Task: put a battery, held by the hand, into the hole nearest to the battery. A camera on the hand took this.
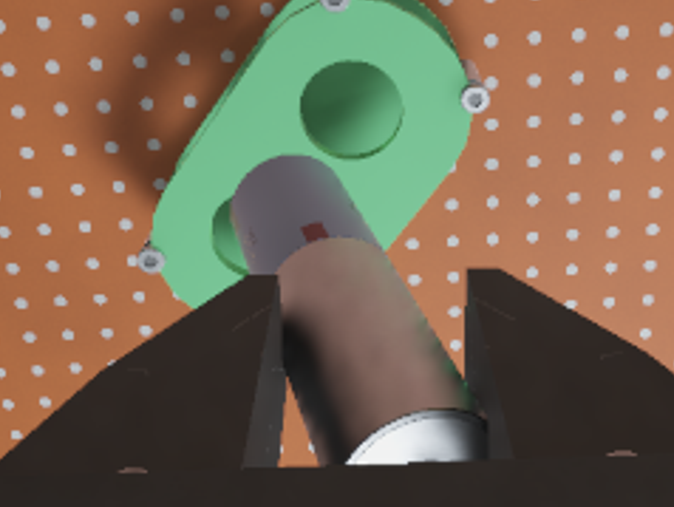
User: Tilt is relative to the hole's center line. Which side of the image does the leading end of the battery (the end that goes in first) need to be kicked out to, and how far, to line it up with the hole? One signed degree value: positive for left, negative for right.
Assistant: -16°

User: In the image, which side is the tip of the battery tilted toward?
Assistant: Left

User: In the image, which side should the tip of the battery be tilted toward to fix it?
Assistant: Right

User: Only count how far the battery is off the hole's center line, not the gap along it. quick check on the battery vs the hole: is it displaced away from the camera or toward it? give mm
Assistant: away from the camera, 4.3 mm

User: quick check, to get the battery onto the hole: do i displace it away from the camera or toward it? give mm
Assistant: toward the camera, 4.3 mm

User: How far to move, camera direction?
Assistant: 4.3 mm toward the camera.

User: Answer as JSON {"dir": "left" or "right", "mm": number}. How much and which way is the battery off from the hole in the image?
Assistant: {"dir": "left", "mm": 9.2}

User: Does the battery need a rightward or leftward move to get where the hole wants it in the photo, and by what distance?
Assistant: Rightward, 9.2 mm

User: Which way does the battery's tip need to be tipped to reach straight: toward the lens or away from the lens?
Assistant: Away from the lens, by 2°.

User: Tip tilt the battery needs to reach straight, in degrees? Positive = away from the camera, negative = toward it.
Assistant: +2°
